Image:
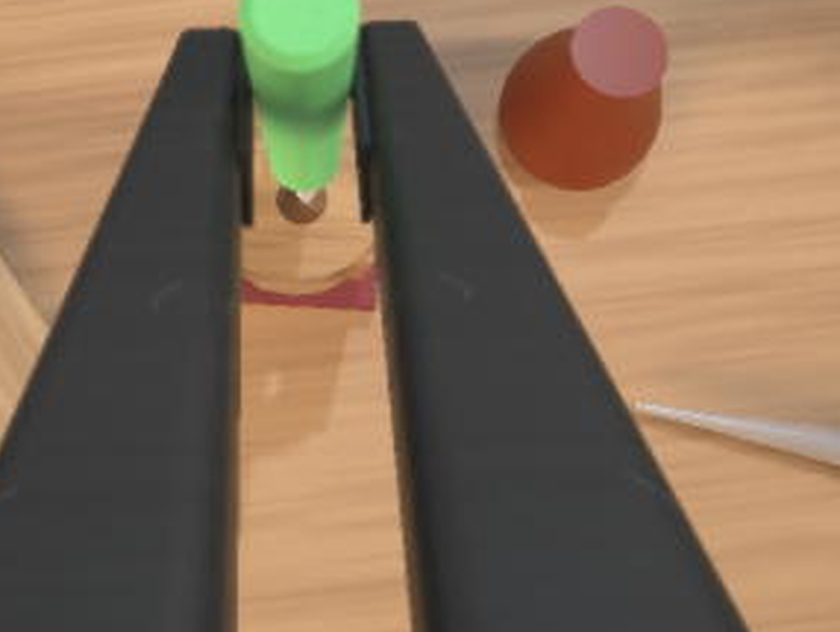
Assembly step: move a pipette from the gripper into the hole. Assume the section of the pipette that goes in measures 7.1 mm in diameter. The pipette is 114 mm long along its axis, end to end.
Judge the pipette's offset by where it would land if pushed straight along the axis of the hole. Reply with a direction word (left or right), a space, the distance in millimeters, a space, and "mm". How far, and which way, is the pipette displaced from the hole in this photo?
right 1 mm

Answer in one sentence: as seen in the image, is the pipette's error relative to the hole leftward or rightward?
Its error is rightward.
